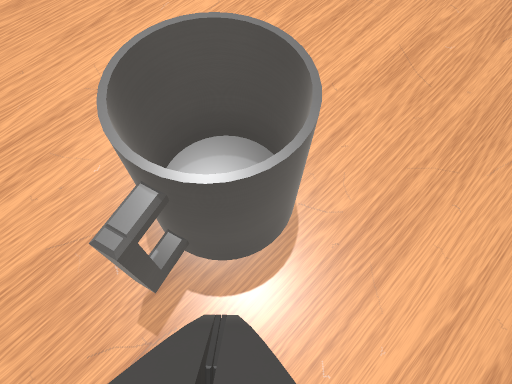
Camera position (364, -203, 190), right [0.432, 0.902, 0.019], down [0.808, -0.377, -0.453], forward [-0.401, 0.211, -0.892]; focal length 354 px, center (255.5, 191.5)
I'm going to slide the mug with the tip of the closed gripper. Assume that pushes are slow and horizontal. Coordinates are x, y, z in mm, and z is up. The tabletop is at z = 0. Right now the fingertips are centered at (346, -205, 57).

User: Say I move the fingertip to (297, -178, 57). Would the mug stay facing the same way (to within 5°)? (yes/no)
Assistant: no

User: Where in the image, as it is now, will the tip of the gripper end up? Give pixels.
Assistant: (236, 183)

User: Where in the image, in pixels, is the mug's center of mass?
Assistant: (214, 167)

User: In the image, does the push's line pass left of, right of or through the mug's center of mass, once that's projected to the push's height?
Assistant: Right of it

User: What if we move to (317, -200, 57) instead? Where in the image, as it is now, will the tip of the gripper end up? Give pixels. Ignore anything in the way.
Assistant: (203, 245)

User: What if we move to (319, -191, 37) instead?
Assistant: (229, 256)

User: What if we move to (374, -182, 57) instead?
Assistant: (318, 371)

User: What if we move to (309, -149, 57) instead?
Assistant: (308, 179)

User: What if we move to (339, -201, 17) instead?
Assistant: (228, 314)
